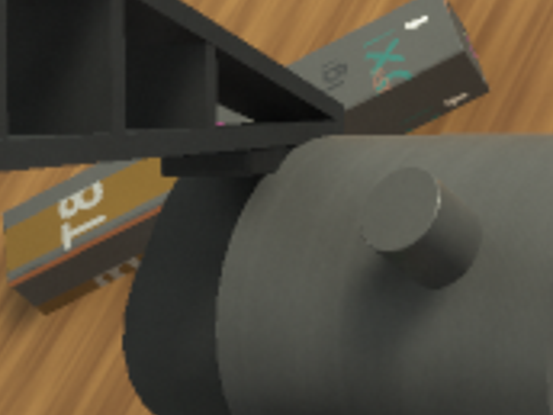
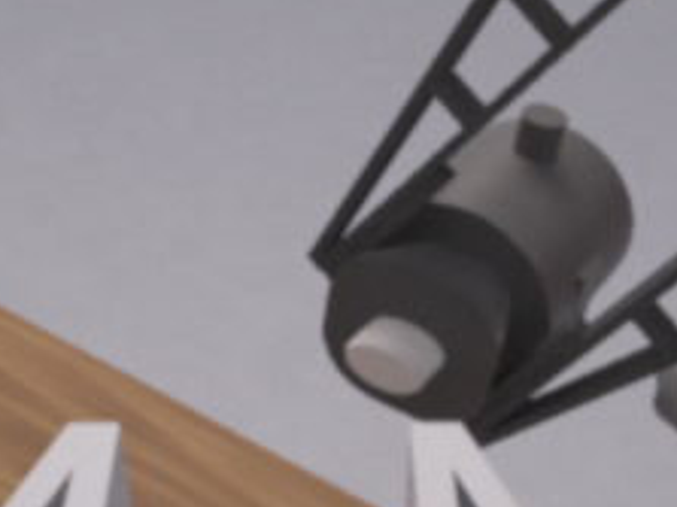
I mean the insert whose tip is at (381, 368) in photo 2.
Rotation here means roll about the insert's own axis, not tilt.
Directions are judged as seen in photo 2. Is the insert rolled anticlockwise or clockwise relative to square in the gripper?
Anticlockwise
